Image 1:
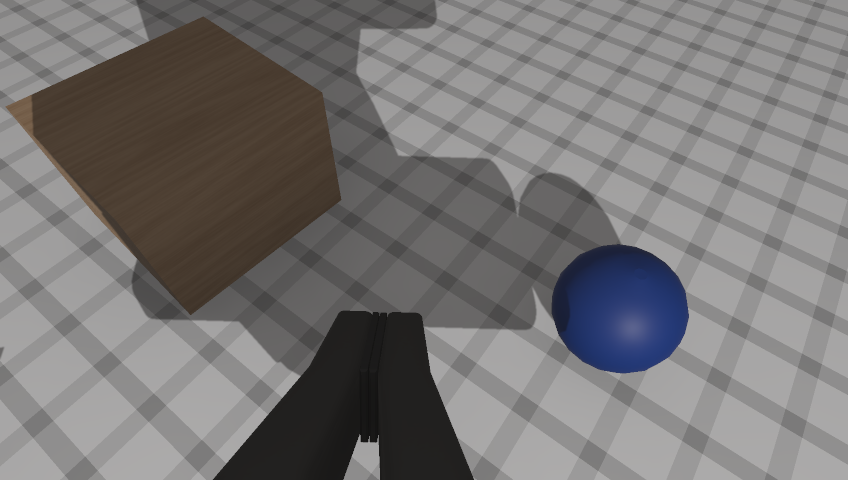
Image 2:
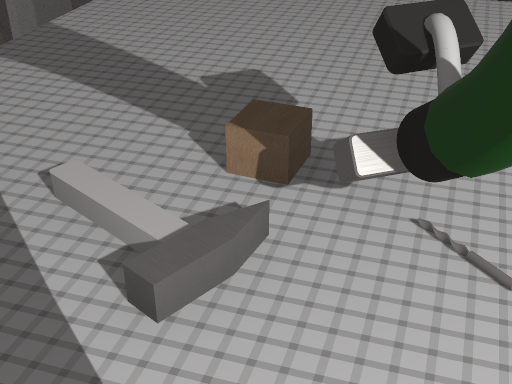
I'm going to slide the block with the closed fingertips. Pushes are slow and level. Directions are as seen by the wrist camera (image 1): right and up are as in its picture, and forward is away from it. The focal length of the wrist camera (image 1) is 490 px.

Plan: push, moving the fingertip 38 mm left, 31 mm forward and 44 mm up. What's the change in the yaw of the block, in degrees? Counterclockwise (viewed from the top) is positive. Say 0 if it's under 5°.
20
